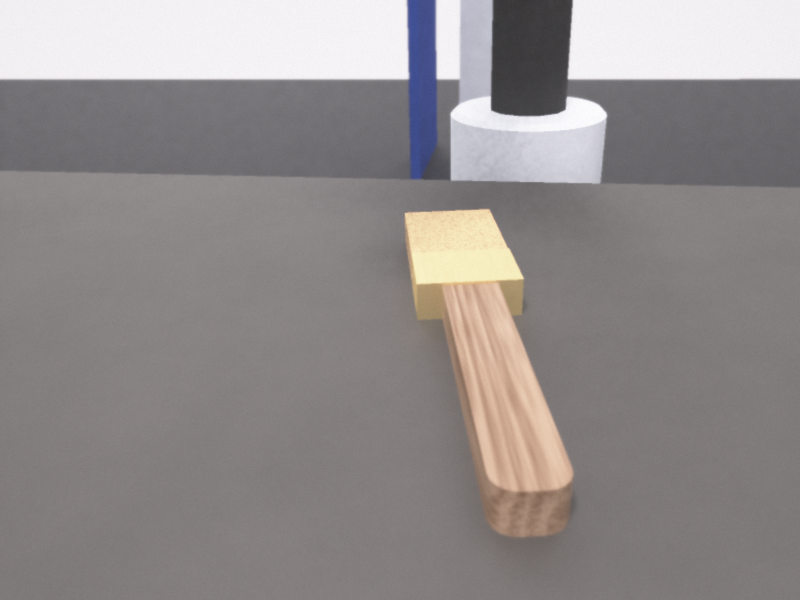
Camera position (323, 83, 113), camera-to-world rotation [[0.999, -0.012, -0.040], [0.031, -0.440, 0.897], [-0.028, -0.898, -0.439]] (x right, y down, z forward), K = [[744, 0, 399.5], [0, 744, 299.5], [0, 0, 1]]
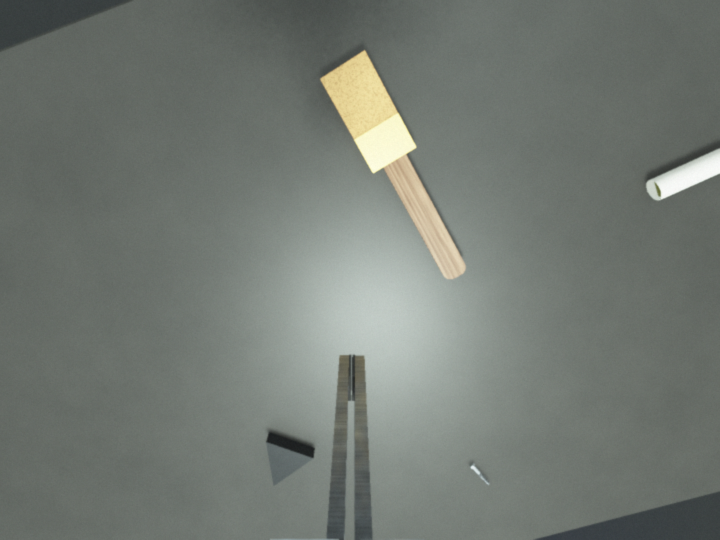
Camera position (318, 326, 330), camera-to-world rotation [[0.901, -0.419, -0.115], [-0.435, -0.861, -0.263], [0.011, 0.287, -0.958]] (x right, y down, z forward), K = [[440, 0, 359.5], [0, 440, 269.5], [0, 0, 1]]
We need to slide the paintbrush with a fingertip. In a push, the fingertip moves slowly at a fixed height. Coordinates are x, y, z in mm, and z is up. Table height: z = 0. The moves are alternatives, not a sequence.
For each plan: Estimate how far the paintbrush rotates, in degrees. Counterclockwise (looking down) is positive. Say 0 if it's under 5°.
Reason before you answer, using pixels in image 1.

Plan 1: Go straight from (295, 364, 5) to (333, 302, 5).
Center of mass: (471, 303)
Path: (360, 234) to (461, 301)
Looking along the push, its line passes 1 mm right of the center of mass.
The fingertip meets that side 63° from head-on, so it slides along it, and the force ends up left of the center of mass.
That turns it clockwise.
Answer: -12

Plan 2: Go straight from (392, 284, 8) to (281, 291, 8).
Center of mass: (471, 303)
Path: (660, 316) to (297, 310)
Looking along the push, its line passes 11 mm left of the center of mass.
Pushing on the left turns it clockwise.
Answer: -48

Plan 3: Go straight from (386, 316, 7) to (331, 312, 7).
Center of mass: (471, 303)
Path: (614, 276) to (452, 284)
Looking along the push, its line passes 14 mm right of the center of mass.
Pushing on the right turns it counterclockwise.
Answer: 16
